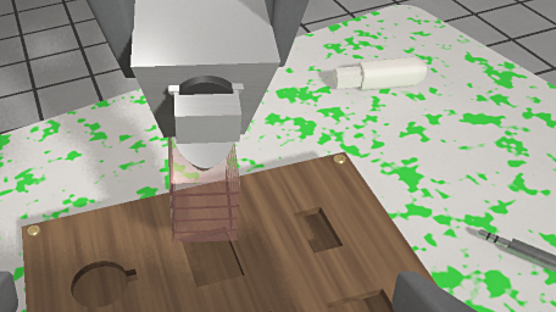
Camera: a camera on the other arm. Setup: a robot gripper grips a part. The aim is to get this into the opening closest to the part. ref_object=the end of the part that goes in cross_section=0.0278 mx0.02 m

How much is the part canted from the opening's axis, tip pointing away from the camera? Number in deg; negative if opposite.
3
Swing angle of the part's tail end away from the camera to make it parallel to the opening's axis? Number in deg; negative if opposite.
3
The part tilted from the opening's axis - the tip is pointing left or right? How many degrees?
Left, 3 degrees
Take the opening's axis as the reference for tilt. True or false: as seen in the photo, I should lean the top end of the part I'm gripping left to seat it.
True
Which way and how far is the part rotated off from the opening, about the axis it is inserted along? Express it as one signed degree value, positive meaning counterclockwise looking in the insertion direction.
-12°
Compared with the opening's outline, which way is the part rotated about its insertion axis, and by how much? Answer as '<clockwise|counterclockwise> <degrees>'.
clockwise 12
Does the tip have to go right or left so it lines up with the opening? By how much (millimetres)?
Right, 2.6 mm
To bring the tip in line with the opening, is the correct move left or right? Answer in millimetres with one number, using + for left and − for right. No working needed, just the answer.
-2.6
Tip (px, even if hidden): (201, 220)
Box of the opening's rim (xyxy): [180, 226, 244, 287]
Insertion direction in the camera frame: [0.06, 0.65, 0.76]
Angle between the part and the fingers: 4 degrees
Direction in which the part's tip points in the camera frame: [0.00, 0.62, 0.79]
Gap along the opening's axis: 23.4 mm
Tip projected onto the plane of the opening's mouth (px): (205, 257)
